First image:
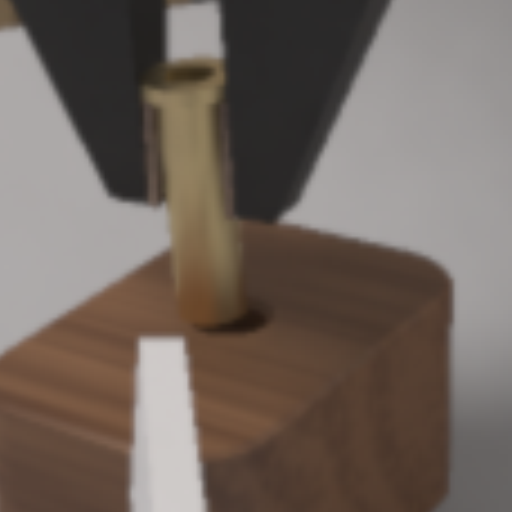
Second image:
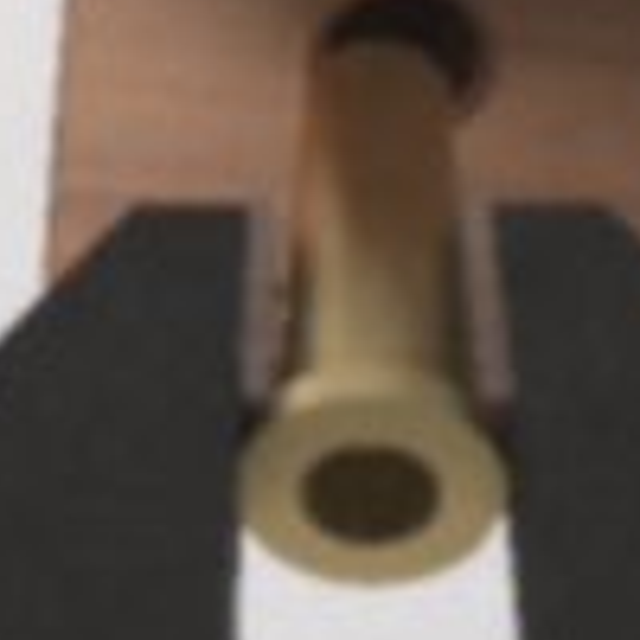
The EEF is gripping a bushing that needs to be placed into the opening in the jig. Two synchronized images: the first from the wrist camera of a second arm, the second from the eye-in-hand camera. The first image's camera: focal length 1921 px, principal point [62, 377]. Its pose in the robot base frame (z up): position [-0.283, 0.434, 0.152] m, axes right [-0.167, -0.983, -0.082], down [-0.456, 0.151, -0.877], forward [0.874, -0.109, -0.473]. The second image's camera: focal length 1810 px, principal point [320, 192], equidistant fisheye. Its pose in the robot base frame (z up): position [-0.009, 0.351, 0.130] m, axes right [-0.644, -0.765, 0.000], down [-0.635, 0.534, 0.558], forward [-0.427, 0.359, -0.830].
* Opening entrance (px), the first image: [230, 315]
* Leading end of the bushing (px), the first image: [212, 309]
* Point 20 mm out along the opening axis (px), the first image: [224, 179]
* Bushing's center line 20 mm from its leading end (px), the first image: [199, 172]
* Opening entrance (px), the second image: [403, 63]
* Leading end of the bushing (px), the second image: [376, 106]
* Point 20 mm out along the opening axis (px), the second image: [418, 255]
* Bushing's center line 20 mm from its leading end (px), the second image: [373, 312]
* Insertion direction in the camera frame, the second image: [0.00, -0.56, 0.83]
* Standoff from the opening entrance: 1.6 mm
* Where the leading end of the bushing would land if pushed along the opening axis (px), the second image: [376, 93]
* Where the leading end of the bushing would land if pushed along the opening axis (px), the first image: [212, 320]

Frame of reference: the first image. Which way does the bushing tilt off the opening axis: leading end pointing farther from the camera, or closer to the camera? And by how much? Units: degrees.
0.2° farther

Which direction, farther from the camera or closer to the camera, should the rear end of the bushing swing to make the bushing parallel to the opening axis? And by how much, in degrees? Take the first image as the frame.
0.2° farther

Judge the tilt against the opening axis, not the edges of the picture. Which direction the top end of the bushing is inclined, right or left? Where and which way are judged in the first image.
It is inclined to the left.

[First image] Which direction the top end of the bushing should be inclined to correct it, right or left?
It should be inclined to the right.

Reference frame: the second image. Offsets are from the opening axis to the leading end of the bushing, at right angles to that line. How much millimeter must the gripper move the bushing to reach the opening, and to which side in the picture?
1.8 mm to the right

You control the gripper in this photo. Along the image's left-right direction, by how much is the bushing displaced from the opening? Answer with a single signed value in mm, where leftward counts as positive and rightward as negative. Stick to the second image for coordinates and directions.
+1.8 mm

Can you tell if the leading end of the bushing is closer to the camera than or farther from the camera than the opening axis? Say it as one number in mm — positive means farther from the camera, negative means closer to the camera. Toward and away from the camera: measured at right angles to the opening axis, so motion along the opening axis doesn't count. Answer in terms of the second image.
2.0
